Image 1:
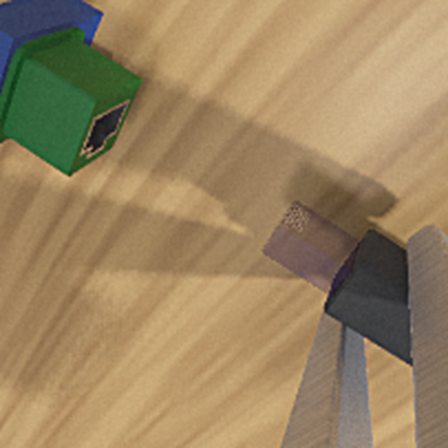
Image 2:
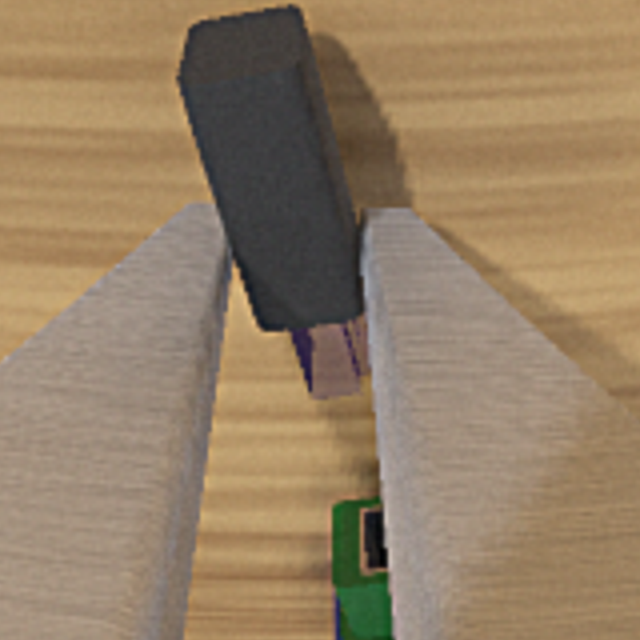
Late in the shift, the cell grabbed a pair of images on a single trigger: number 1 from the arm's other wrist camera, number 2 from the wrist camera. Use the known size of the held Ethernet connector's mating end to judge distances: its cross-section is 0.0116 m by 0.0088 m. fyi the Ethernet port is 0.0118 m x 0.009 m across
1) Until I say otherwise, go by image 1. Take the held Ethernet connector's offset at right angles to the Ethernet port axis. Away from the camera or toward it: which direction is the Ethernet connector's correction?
Toward the camera.

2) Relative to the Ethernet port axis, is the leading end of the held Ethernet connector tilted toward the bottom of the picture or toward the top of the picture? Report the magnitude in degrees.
0 degrees
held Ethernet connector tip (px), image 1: (278, 224)
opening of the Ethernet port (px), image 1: (105, 126)
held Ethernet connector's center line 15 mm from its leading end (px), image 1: (346, 268)
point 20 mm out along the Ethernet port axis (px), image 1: (194, 182)
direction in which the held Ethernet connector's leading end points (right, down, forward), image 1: [-0.84, -0.53, -0.14]
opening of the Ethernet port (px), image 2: (387, 537)
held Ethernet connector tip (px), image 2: (337, 368)
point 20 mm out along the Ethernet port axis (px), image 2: (361, 461)
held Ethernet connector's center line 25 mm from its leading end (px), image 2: (295, 231)
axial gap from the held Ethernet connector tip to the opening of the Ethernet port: 37 mm
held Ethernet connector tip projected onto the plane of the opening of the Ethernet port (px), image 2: (386, 521)
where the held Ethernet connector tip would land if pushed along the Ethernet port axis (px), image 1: (114, 120)
